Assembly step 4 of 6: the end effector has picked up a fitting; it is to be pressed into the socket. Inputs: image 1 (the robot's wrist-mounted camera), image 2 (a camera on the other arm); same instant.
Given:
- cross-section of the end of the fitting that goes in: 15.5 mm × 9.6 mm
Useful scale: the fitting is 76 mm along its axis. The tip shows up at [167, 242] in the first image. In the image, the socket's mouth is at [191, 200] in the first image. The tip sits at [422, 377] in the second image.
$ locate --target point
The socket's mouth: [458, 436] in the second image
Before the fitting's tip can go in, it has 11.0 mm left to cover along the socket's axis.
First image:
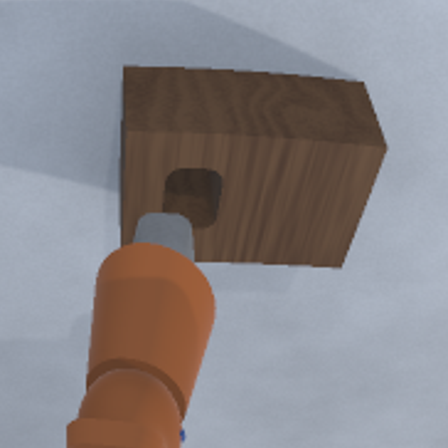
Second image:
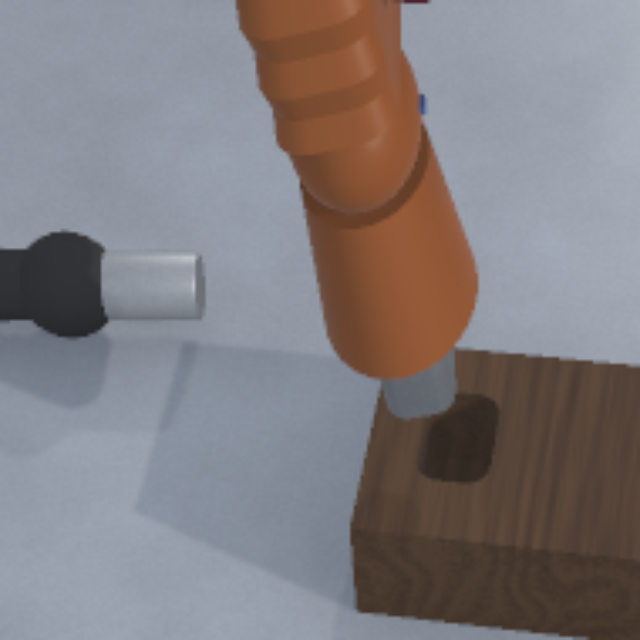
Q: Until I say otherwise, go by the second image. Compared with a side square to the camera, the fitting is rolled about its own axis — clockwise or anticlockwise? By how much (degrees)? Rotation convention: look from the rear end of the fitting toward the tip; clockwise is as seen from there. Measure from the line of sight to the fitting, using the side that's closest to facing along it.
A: clockwise, 11 degrees

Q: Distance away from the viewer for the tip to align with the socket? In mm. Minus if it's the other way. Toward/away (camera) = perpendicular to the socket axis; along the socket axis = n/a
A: -1

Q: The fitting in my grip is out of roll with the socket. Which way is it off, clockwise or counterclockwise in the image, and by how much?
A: Counterclockwise, by 9°.

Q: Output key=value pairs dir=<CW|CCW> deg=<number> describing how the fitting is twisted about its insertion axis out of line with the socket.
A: dir=CCW deg=9

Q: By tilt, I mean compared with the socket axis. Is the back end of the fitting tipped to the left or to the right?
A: left

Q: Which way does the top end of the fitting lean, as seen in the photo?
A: Left

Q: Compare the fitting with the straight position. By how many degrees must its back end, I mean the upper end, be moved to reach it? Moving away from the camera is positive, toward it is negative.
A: -2°

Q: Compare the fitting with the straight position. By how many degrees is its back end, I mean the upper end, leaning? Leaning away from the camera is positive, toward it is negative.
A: +2°

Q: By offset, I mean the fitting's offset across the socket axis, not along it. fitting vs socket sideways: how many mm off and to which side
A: 5 mm, left

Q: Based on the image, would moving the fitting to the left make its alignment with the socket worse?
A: Yes
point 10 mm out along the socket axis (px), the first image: [196, 238]
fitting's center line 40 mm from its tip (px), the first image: [129, 431]
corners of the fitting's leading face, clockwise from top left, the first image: [138, 212], [190, 214], [195, 270], [147, 267]
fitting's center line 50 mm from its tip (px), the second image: [329, 35]
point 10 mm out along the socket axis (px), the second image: [459, 386]
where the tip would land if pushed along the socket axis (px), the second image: [422, 432]
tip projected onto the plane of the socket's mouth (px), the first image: [164, 199]
